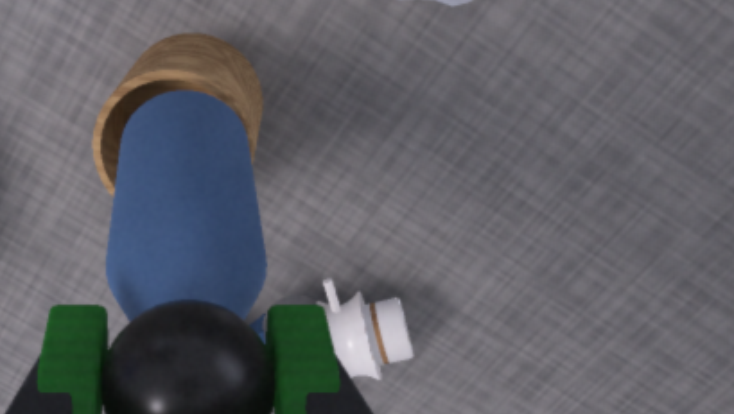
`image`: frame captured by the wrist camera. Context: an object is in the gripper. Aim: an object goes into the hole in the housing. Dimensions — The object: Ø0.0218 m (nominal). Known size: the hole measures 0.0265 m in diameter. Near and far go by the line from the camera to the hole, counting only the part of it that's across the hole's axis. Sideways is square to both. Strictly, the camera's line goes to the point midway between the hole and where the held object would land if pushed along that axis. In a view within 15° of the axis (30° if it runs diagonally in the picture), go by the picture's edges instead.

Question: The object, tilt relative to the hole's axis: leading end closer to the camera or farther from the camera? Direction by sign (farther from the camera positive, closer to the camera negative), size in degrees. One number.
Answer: -2.9
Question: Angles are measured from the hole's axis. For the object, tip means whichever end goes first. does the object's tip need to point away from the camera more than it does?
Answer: yes
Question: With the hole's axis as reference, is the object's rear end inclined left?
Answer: No
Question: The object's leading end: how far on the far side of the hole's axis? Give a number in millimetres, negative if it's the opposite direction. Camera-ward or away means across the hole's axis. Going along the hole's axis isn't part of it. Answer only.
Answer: -4.6
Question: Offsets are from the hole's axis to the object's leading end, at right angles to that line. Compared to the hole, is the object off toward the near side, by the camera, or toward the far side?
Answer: Toward the near side, 4.6 mm.
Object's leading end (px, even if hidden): (184, 150)
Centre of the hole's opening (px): (172, 152)
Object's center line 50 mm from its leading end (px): (187, 322)
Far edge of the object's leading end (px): (162, 200)
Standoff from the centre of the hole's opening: 9.2 mm
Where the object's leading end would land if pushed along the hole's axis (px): (191, 133)
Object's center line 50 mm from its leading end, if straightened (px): (131, 283)
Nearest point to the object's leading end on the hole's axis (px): (164, 169)
